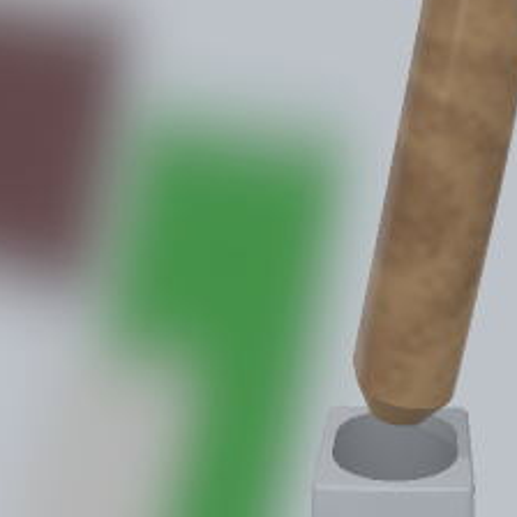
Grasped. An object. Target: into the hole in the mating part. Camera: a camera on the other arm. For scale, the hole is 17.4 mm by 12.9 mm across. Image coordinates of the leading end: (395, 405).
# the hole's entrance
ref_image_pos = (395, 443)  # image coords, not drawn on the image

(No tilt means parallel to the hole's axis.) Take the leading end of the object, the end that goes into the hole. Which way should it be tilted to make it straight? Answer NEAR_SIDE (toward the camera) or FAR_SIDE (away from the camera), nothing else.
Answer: NEAR_SIDE

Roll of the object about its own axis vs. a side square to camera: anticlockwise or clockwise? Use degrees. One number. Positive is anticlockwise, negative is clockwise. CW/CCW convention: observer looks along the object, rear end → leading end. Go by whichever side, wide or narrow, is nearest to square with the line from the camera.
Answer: 13.5

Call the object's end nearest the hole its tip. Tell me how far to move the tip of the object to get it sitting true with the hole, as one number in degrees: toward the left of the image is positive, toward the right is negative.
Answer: -10.4°

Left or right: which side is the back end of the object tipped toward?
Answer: Right

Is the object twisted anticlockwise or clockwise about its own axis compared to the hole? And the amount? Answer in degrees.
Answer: 9.8 degrees anticlockwise

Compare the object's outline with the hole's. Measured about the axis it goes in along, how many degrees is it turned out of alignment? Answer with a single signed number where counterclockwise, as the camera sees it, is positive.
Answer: +9.8 degrees

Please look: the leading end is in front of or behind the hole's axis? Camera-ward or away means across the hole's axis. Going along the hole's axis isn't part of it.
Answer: behind

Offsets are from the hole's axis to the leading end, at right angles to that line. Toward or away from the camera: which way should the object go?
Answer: Toward the camera

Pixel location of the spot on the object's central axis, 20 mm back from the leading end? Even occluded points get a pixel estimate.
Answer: (431, 242)

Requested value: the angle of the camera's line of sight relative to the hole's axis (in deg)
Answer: 63.3

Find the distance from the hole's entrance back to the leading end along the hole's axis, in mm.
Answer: 2.3

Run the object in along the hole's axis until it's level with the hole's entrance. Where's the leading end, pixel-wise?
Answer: (395, 424)

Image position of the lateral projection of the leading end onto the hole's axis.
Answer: (395, 424)
